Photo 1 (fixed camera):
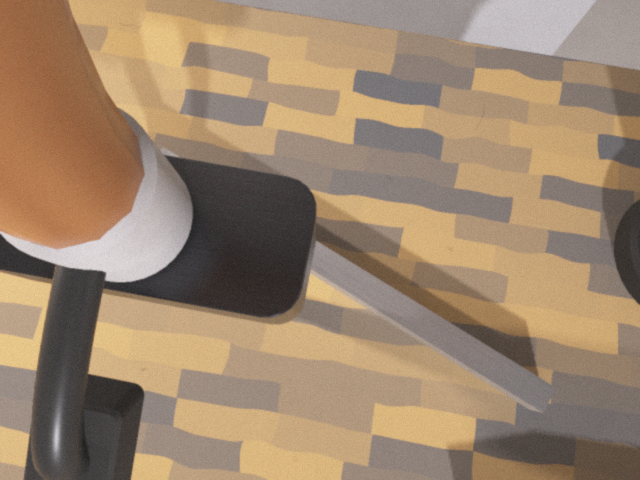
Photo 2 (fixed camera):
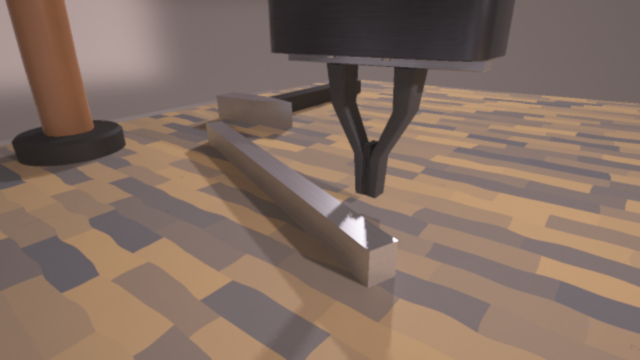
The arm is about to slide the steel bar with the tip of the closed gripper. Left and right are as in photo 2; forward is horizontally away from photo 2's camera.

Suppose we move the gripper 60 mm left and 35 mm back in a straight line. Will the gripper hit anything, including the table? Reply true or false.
true
